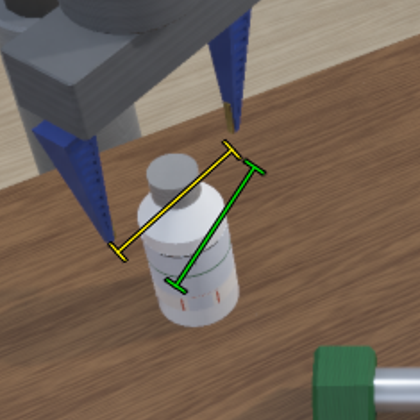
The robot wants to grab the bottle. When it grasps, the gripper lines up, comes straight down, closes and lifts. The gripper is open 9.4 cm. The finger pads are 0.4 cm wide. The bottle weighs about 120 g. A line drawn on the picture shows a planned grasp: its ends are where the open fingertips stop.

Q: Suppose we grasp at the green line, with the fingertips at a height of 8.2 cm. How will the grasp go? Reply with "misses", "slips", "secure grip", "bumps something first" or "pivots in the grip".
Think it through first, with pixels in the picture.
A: Open fingertips: (175, 285) and (254, 167)
Way in: clear.
Between the pads: nothing. They close 0.7 cm to the side of it.
Answer: misses
